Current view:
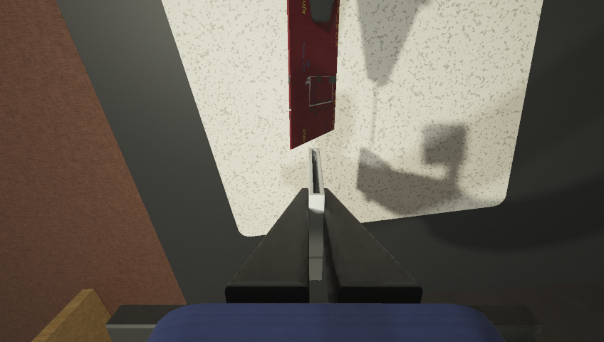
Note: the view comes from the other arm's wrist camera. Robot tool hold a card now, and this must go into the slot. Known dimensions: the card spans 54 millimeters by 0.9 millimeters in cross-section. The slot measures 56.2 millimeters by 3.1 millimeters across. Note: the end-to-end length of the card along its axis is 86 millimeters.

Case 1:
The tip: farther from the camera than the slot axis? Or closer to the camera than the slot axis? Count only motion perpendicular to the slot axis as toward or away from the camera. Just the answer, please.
Farther
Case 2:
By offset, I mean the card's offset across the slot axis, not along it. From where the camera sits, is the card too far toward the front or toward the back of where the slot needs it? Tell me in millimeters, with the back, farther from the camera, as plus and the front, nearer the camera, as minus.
+12.4 mm
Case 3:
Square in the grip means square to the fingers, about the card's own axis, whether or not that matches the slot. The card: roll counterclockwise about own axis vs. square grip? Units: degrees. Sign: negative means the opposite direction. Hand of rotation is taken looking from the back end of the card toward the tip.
-28
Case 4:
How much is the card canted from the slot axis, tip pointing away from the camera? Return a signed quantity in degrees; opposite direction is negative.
-4
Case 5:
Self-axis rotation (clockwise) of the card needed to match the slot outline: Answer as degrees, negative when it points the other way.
-28
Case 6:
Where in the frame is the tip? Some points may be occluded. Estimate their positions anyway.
[315, 138]
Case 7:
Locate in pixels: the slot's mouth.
[315, 166]
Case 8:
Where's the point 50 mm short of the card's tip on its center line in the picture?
[317, 41]
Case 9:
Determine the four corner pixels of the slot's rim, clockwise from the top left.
[311, 148], [316, 148], [320, 193], [313, 193]
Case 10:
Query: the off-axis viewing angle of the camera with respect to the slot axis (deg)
65°
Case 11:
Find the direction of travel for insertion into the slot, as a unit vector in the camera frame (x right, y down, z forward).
[0.00, 0.91, 0.41]
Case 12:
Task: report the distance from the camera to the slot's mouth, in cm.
13.4 cm
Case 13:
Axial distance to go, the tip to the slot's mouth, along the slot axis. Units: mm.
12.5 mm
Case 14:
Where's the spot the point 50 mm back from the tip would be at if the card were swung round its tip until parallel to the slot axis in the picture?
[317, 41]
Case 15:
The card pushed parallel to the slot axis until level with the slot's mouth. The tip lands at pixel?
[315, 158]
